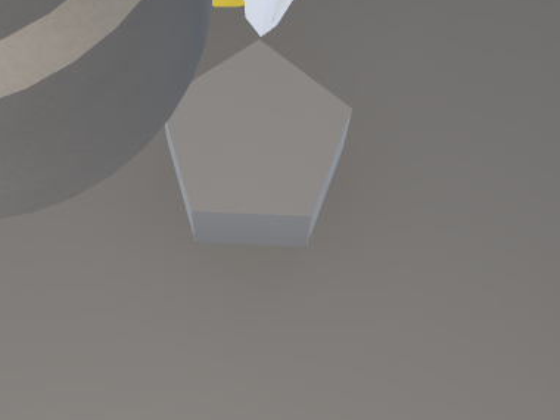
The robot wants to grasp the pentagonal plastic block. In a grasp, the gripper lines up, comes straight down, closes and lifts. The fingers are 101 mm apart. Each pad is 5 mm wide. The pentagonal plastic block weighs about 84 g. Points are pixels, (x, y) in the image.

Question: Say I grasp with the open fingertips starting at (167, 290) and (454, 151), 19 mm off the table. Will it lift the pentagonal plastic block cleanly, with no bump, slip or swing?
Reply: No
